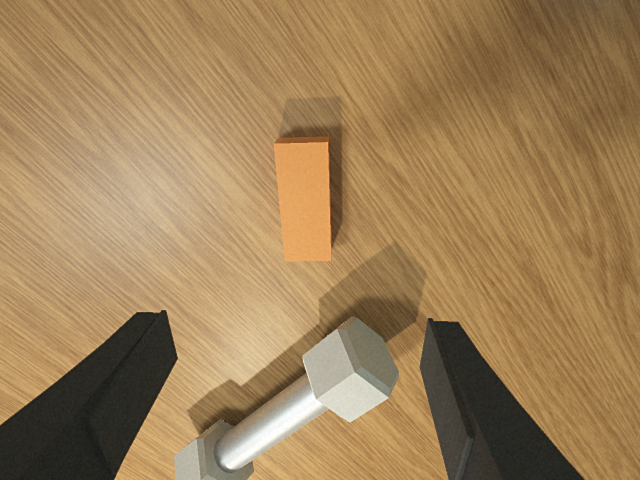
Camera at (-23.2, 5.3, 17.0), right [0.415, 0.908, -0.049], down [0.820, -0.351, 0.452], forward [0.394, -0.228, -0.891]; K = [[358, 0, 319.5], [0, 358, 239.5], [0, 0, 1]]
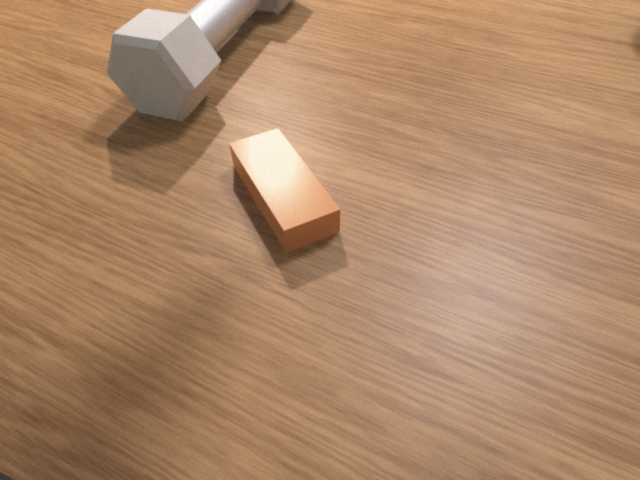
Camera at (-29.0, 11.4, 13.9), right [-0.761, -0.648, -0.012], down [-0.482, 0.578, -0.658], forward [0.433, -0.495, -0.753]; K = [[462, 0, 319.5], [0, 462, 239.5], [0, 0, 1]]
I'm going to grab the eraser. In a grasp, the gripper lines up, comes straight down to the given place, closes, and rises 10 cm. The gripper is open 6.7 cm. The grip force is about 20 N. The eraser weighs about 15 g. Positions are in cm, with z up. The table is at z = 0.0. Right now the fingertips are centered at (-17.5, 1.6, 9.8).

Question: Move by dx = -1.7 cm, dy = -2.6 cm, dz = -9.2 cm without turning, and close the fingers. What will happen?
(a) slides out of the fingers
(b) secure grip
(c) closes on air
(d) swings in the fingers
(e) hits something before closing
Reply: e

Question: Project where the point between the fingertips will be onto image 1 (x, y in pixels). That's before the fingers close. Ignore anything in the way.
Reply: (253, 200)

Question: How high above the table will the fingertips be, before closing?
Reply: 0.6 cm

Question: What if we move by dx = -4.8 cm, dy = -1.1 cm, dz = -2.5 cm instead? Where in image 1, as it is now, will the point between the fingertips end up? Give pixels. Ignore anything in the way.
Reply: (195, 166)

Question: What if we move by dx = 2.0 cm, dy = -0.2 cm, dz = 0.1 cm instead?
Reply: (321, 393)

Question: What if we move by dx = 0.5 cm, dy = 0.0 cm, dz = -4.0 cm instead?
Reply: (314, 274)

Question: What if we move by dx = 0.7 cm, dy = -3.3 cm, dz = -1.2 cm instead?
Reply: (218, 357)

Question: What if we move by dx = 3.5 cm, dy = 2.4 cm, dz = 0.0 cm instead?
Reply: (424, 399)

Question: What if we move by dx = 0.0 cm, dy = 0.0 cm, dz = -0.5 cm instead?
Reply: (298, 325)

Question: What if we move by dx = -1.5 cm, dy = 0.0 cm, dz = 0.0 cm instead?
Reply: (269, 296)
